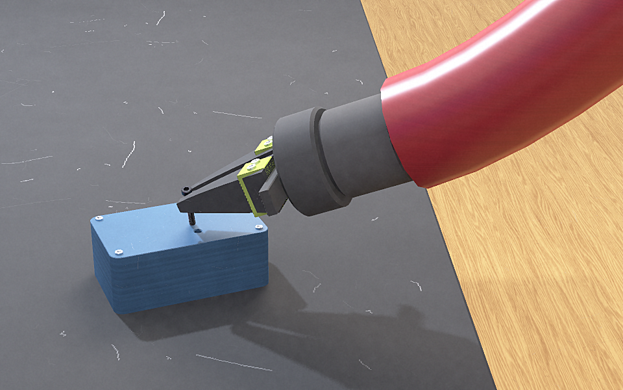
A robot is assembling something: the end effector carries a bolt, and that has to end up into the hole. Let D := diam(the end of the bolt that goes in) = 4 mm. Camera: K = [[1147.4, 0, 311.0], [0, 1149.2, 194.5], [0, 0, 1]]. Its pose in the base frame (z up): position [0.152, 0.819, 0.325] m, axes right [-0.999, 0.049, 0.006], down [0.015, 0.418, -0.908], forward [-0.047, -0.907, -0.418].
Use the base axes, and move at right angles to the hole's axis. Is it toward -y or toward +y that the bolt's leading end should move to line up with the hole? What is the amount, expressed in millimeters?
+y, 8.6 mm
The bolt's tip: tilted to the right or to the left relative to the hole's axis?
right
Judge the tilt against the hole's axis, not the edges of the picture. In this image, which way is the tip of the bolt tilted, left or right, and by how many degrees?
Right, 6 degrees
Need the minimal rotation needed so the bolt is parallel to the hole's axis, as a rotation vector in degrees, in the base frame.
[18, -5, 0]
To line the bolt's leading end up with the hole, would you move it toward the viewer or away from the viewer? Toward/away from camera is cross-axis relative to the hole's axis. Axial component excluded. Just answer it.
toward
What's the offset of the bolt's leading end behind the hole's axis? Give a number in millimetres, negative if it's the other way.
+8.8
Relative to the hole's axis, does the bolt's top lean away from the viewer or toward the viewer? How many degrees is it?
toward, 18 degrees
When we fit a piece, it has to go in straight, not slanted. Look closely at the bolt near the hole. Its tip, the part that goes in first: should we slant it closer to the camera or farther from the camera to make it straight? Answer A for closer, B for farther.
A
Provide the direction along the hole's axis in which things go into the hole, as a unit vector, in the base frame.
[0.00, 0.00, -1.00]
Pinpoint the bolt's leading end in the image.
x=192, y=223
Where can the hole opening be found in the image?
x=197, y=230
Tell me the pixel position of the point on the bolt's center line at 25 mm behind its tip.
x=187, y=193
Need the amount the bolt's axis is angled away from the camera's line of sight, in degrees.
46 degrees
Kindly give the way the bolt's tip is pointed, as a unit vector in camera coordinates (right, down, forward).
[0.06, 0.73, 0.68]
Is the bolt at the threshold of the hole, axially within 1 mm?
yes
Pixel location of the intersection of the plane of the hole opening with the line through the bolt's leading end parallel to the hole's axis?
x=192, y=224
